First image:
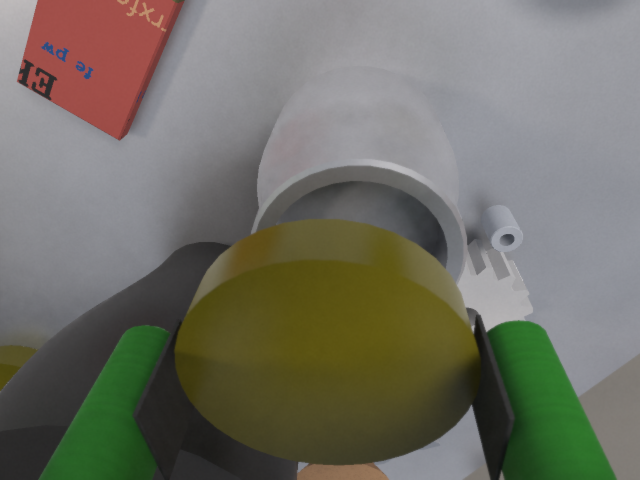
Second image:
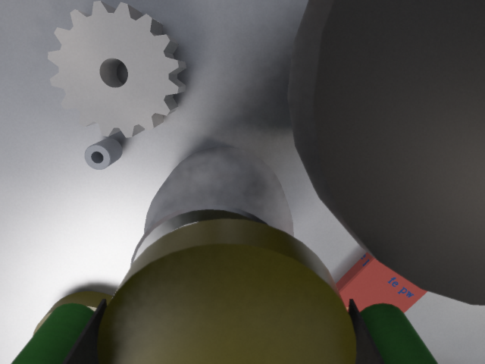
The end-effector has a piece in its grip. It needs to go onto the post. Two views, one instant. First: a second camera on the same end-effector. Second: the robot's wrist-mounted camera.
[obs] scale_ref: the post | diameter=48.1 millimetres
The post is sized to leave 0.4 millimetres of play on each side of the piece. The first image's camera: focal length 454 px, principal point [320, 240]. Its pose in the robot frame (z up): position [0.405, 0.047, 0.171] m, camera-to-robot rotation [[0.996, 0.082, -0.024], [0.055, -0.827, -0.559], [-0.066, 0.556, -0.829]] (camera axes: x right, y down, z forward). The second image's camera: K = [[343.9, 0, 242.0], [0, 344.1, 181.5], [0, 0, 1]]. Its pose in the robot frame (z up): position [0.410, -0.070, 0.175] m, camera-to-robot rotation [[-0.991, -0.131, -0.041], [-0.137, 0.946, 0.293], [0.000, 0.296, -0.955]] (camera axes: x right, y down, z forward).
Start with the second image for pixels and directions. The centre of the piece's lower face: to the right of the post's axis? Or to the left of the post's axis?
Right
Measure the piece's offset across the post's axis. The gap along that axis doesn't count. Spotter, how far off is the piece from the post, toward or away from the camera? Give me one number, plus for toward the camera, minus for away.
+3 mm
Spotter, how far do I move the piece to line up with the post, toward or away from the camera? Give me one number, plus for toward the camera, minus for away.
-3 mm
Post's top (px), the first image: [356, 261]
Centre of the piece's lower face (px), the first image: [328, 333]
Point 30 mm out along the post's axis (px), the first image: [356, 368]
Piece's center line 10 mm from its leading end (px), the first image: [325, 375]
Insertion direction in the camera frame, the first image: [0.07, -0.56, 0.83]
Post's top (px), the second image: [212, 284]
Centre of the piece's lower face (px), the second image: [229, 321]
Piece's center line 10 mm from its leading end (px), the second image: [227, 354]
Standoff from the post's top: 19 mm
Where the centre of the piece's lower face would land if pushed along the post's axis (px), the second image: [231, 275]
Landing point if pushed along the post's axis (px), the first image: [332, 272]
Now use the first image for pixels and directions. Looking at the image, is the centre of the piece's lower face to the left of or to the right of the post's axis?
Left
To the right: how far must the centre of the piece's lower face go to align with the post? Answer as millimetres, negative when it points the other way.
5
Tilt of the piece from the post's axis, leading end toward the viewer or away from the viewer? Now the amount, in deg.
0.0°
